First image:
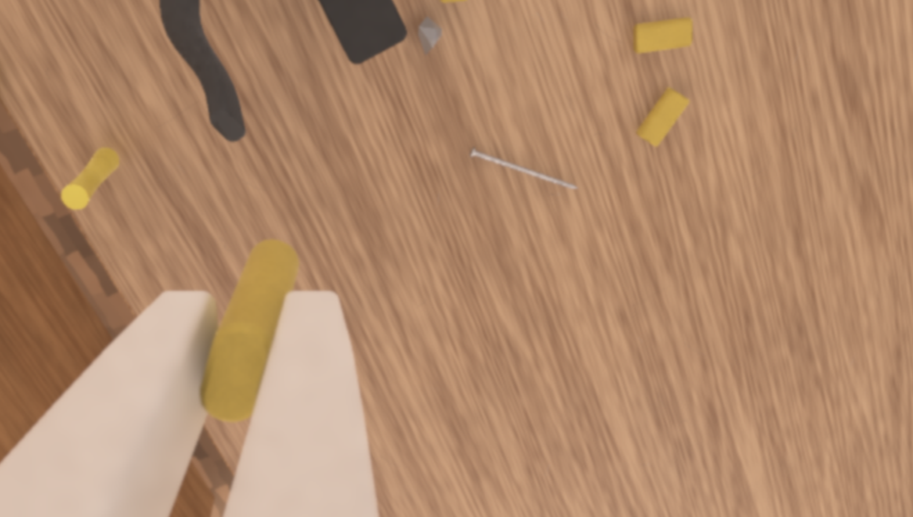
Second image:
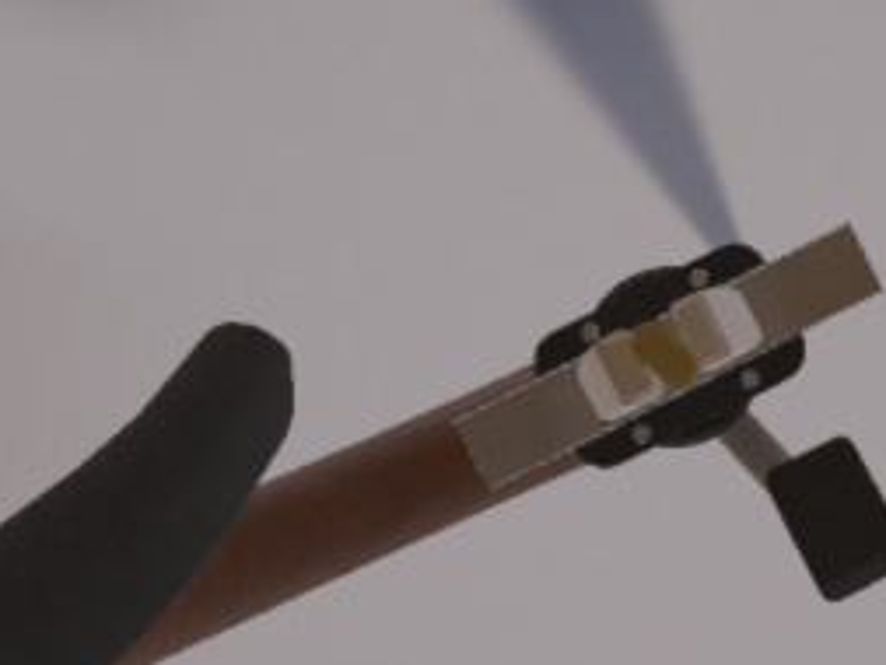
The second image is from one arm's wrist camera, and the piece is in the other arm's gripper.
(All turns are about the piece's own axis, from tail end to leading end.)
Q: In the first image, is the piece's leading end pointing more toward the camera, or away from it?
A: away
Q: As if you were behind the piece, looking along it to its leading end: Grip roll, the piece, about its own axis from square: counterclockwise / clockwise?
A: clockwise
